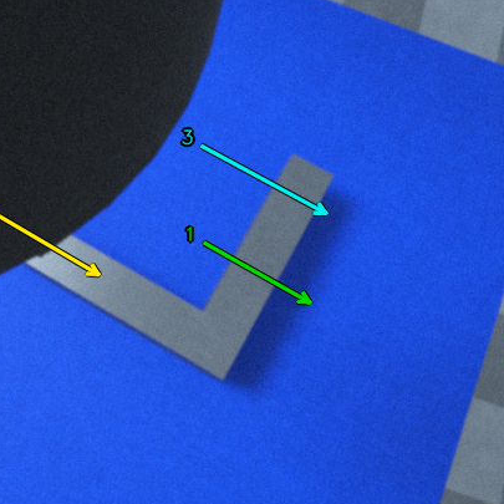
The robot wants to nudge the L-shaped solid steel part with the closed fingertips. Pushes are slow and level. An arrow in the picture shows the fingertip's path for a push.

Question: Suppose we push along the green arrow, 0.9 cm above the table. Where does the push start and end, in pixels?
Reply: From (204, 243) to (309, 302)

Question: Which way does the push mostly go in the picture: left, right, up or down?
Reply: right

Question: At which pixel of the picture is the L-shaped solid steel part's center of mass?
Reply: (191, 276)

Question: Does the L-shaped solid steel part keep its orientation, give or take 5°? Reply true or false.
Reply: false
